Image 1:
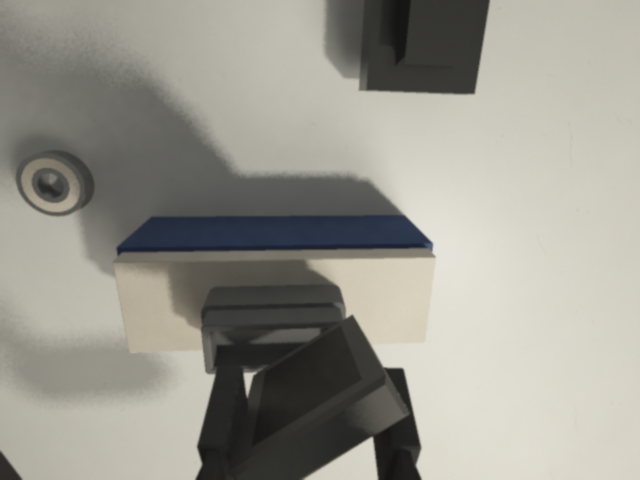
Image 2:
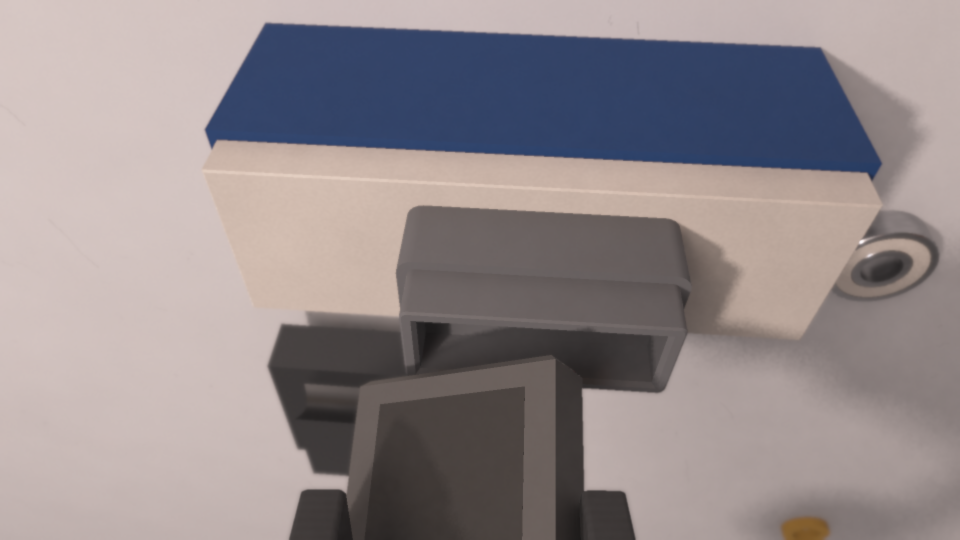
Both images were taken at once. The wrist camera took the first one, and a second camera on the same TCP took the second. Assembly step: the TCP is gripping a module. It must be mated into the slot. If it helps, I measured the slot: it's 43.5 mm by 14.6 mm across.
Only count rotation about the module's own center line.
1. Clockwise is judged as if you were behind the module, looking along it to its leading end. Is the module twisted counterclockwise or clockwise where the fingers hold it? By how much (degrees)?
32 deg counterclockwise
